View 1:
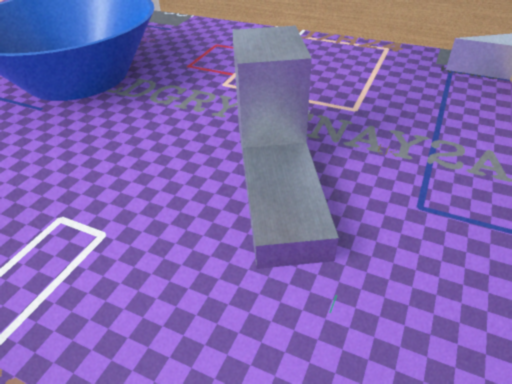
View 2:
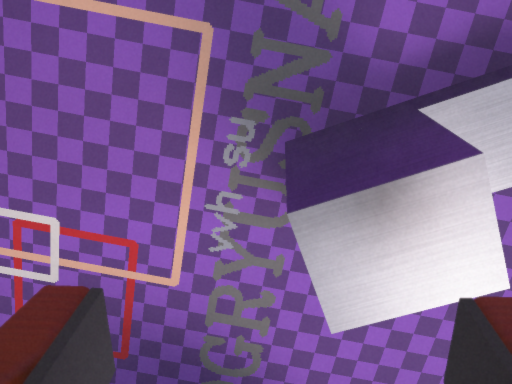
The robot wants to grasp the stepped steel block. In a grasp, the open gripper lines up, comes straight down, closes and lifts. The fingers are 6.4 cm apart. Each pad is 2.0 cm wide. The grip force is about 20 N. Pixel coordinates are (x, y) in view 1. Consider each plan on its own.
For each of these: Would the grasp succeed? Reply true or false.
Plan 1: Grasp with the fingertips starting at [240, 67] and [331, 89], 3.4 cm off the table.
false
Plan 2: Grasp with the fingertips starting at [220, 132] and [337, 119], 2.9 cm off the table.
true
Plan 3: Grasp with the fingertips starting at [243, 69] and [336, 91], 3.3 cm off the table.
false
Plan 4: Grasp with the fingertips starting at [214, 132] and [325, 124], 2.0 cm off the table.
true
